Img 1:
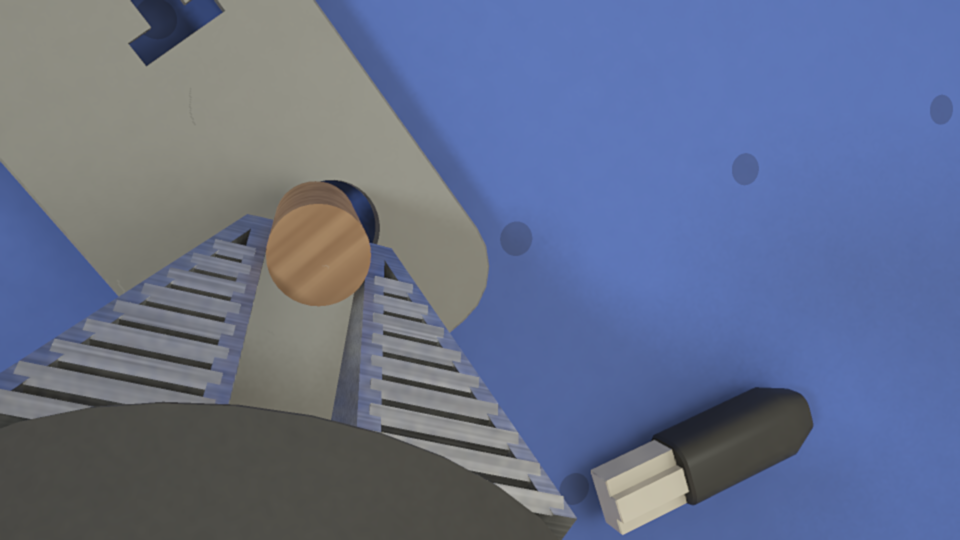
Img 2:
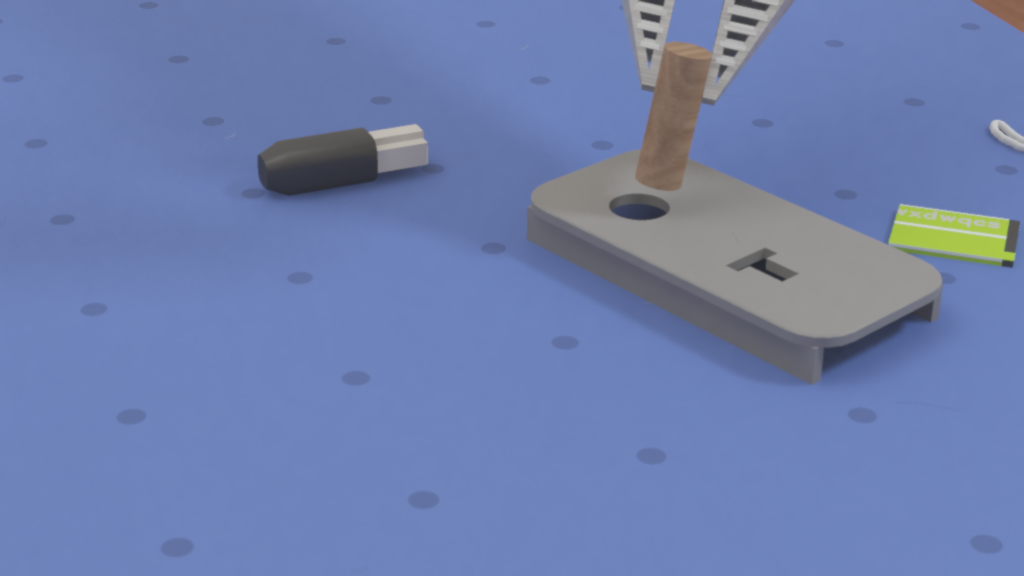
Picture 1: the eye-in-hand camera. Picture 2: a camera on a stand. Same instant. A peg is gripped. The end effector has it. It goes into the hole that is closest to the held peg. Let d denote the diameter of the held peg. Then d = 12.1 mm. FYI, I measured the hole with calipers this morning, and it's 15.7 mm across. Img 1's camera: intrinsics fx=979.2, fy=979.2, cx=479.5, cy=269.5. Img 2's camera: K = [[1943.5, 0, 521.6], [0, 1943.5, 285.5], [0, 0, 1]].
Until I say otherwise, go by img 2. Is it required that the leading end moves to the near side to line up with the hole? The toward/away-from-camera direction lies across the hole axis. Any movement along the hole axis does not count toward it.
no

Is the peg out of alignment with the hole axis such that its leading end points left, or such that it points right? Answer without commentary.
left

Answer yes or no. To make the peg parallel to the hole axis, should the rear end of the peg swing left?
yes

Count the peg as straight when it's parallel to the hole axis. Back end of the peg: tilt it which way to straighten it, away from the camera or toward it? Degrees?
Toward the camera, 4°

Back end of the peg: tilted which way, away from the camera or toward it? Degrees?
Away from the camera, 4°
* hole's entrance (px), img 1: [332, 228]
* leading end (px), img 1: [315, 221]
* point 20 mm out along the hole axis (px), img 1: [360, 239]
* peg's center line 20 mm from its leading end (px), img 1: [317, 238]
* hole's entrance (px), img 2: [639, 206]
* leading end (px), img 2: [658, 181]
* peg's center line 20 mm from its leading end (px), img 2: [675, 107]
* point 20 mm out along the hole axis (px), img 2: [642, 135]
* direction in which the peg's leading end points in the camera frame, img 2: [-0.18, 0.89, 0.41]
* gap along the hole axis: 8 mm
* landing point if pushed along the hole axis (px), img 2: [656, 209]
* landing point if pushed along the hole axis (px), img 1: [306, 217]
